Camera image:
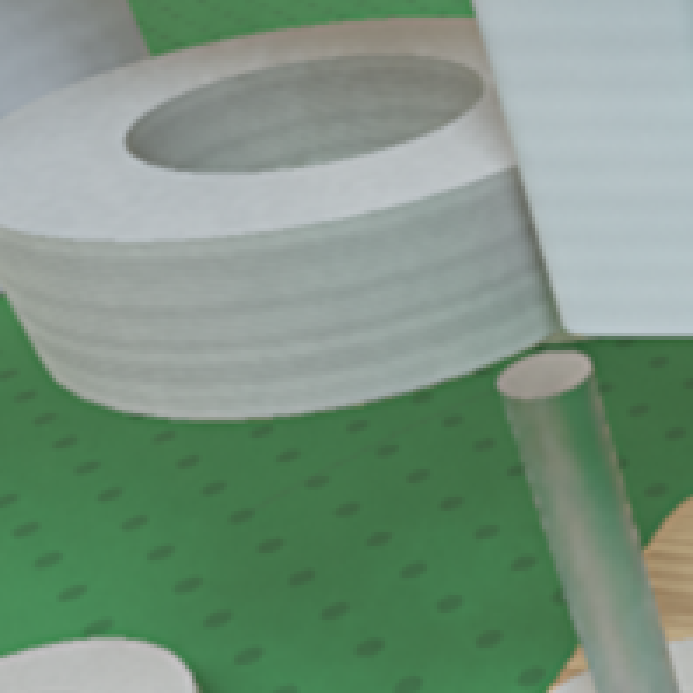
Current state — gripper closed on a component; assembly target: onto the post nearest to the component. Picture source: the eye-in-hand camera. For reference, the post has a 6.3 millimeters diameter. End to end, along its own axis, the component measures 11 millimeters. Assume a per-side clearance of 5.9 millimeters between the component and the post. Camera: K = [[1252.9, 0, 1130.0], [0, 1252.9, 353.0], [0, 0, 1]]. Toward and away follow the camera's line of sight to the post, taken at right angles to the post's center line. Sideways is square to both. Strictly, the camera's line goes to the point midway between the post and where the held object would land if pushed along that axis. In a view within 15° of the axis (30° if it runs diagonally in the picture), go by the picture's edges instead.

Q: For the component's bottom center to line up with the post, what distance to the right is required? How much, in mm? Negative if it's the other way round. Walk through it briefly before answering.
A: Bottom at (371, 267), post at (545, 373)
Gap along the axis ≈ 12.0 mm
Pushed straight on, it lands at (428, 424)
Its miss has a component of 126.3 px to the left
Scale that way ≈ 16.08 px/mm
Offset = 126.3 / 16.08 = 7.9 mm
Answer: 7.9
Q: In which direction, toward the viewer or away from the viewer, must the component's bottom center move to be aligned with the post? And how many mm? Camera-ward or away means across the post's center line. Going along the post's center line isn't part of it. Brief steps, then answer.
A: Bottom at (371, 267), post at (545, 373)
Gap along the axis ≈ 12.0 mm
Pushed straight on, it lands at (428, 424)
Its miss has a component of 18.4 px toward the viewer
Scale that way ≈ 7.23 px/mm
Offset = 18.4 / 7.23 = 2.5 mm
Answer: 2.5 mm away
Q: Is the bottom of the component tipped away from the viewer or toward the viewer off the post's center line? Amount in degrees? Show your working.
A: Bottom at (371, 267)
10 mm back along its center line: (317, 116)
If it were straight, that would be at (316, 115)
The difference has a component of 1.0 px toward the viewer
At about 5.52 px/mm, that's 1.0 / 5.52 = 0.2 mm
Its upper end leans asin(0.2 / 10) = 1° that way, so its bottom points away from the viewer
Answer: 1° away
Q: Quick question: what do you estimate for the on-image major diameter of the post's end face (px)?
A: 96
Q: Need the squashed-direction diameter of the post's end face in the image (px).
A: 43
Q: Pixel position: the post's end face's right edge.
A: (590, 361)
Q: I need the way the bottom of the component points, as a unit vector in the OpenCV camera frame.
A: [-0.01, 0.84, 0.54]
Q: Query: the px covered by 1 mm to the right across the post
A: 15.3
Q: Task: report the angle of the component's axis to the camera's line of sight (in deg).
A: 65
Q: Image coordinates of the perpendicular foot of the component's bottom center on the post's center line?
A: (500, 222)
